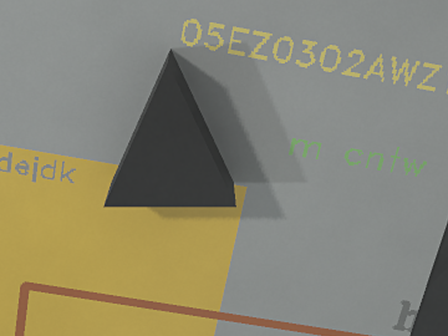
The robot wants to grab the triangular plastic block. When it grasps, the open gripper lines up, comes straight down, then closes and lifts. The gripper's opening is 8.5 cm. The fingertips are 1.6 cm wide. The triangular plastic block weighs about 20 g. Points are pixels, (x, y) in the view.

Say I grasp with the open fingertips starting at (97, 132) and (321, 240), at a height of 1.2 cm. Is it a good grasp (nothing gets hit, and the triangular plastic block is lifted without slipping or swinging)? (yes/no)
yes
